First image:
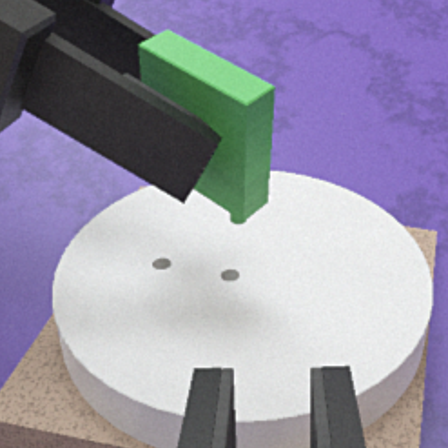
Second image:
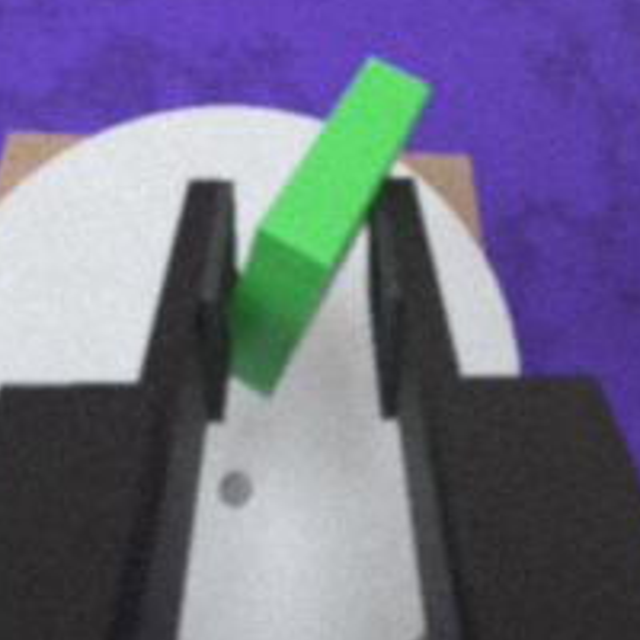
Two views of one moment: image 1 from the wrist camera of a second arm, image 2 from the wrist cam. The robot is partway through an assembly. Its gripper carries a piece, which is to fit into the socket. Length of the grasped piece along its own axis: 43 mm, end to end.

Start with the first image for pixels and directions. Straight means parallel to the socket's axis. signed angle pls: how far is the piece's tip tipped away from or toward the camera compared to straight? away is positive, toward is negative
+9°
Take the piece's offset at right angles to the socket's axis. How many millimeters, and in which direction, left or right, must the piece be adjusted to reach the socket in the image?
4.5 mm, left
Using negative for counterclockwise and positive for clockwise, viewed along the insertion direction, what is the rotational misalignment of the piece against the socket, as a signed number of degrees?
+26°
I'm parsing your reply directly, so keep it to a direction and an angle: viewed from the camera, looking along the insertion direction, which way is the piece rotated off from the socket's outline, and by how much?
clockwise 26°
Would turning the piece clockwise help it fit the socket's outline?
No.
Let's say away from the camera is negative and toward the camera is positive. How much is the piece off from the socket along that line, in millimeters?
+8.2 mm
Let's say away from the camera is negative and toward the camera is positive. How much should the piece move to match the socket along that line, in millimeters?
-8.2 mm
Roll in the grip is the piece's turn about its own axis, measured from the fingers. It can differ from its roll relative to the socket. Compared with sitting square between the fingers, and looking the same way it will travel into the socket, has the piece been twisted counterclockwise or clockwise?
clockwise
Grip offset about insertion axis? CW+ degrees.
+27°
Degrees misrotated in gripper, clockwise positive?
+27°
